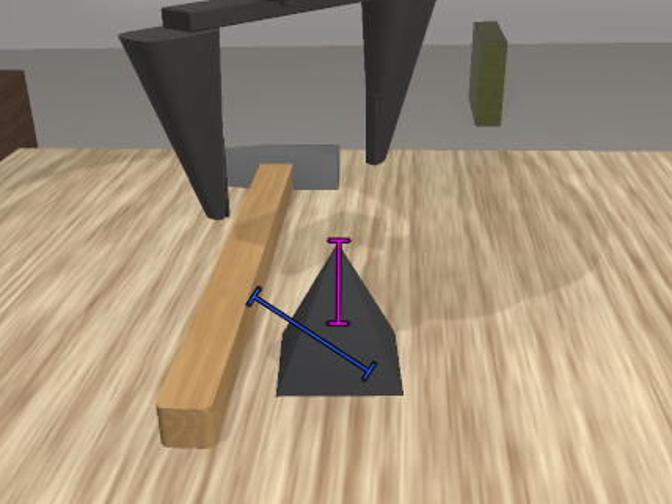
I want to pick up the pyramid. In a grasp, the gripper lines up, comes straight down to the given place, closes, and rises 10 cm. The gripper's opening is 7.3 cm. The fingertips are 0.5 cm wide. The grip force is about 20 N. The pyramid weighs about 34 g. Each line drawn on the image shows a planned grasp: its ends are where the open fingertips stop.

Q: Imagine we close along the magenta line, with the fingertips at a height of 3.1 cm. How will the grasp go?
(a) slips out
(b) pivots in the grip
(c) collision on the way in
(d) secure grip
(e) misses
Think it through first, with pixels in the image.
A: Open fingertips: (338, 323) and (339, 240)
Way in: clear.
The fingers overlap it by 1.9 cm from their tips.
Width at the pads: 1.8 cm
Once gripped, the pads press on it about 25° from head-on.
Weight: about 34 g
Center of mass: (338, 334), 0.0 cm horizontally from the middle of where it's gripped
The pads can hold that.
Answer: d
